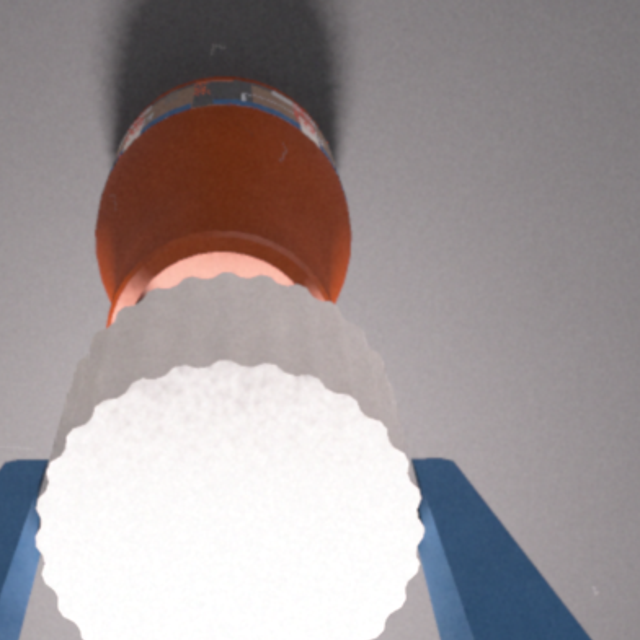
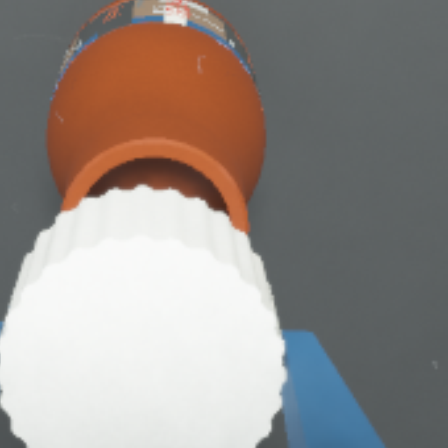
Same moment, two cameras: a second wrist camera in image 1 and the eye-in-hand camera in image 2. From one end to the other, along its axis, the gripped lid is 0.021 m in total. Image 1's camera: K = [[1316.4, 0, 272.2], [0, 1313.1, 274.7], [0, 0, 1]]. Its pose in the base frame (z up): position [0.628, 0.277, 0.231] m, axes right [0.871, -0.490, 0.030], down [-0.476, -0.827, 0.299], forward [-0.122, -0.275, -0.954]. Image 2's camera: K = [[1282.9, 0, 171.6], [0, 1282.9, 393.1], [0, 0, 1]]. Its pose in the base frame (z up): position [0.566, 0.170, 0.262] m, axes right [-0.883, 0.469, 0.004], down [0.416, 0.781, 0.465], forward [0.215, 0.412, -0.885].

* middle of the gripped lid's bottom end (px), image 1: (231, 426)
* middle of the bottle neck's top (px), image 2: (154, 232)
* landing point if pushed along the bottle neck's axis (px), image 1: (231, 335)
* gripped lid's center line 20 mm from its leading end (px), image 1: (230, 532)

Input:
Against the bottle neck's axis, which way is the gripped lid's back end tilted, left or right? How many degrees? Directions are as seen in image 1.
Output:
0°
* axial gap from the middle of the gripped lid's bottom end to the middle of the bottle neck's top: 26.9 mm
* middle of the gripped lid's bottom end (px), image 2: (143, 312)

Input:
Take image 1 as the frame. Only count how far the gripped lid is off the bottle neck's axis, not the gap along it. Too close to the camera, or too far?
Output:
Too close.
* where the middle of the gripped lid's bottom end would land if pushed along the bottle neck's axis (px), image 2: (146, 238)
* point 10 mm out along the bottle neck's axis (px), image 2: (153, 257)
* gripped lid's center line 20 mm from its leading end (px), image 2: (141, 372)
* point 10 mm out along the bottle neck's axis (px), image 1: (221, 374)

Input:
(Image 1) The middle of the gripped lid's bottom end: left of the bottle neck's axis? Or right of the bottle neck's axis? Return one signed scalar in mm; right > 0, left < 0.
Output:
1.1
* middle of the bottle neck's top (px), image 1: (221, 343)

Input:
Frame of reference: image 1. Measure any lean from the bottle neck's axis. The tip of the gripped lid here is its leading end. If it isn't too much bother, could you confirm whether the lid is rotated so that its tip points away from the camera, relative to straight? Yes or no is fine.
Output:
No

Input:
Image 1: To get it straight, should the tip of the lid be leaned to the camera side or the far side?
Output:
Lean it 3° to the far side.

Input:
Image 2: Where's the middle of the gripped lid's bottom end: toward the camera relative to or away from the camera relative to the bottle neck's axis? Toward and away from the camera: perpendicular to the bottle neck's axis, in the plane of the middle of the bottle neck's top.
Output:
away

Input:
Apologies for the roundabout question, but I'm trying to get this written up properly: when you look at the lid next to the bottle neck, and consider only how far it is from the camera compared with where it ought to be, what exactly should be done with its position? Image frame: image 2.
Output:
Move it closer to the camera

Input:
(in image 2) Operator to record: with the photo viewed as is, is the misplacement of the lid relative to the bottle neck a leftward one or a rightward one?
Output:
Leftward
